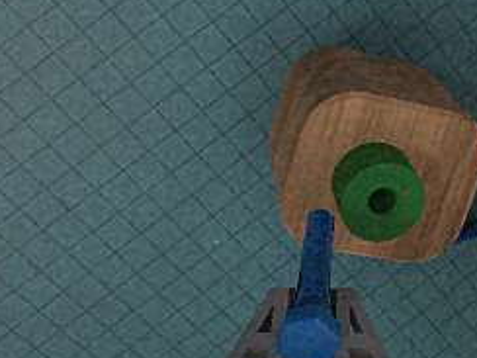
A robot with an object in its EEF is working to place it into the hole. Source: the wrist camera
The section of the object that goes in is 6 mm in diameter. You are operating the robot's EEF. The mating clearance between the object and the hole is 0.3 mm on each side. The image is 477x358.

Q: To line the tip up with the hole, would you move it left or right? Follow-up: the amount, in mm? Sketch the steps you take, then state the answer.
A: Tip at (320, 220), hole at (383, 203)
Gap along the axis ≈ 3.5 mm
Pushed straight in, it lands at (318, 211)
Its miss has a component of 63.8 px left
Scale that way ≈ 4.59 px/mm
Offset = 63.8 / 4.59 = 13.9 mm
=> right, 13.9 mm
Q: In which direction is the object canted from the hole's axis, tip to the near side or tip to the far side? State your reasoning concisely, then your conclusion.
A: Tip at (320, 220)
30 mm back along its center line: (311, 313)
If it were straight, that would be at (347, 314)
The difference has a component of 12.5 px to the near side
At about 4.85 px/mm, that's 12.5 / 4.85 = 2.6 mm
Its tail end leans asin(2.6 / 30) = 5° that way, so its tip points to the far side
=> far side
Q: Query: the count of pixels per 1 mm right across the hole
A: 4.5
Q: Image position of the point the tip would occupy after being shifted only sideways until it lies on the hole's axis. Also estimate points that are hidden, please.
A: (386, 211)
